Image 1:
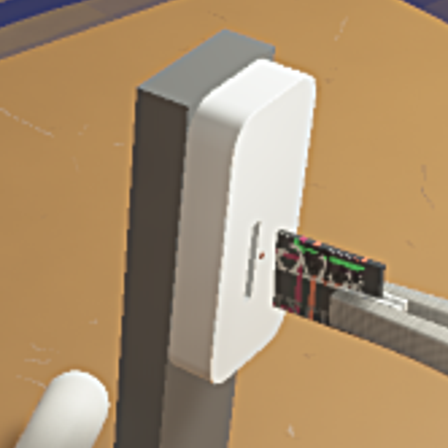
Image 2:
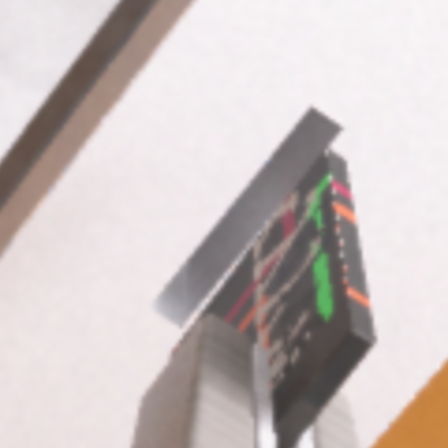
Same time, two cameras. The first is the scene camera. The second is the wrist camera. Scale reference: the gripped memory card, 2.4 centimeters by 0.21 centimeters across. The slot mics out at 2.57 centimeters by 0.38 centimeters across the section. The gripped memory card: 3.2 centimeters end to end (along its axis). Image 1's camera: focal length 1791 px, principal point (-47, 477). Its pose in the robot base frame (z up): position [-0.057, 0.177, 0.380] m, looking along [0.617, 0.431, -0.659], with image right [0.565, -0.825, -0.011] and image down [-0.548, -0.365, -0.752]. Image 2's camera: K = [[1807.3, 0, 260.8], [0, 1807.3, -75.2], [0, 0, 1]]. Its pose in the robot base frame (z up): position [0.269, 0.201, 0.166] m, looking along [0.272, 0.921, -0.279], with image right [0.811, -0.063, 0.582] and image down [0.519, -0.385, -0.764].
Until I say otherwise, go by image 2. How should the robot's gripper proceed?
Tilt the gripped memory card's back end 3° away from the camera, pivoting on its leading end. Shift the gripped memory card 1 mm left. Then push it straight in.
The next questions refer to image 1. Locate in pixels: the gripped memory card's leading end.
(276, 267)
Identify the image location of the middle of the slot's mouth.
(251, 262)
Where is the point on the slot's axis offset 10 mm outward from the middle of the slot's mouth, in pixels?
(283, 275)
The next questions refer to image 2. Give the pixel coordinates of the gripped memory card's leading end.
(256, 256)
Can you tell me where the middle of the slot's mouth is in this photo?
(244, 219)
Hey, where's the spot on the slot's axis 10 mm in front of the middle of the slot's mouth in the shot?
(241, 276)
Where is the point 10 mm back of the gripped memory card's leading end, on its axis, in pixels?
(259, 311)
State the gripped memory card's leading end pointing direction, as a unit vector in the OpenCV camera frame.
[-0.02, -0.28, 0.96]
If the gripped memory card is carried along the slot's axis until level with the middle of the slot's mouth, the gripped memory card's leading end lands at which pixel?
(257, 216)
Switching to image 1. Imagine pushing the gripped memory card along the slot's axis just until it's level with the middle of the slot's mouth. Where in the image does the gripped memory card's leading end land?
(253, 258)
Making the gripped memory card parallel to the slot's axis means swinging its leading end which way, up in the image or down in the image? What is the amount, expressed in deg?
3° up
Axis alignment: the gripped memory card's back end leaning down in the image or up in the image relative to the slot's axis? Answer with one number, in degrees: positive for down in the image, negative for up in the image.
-3
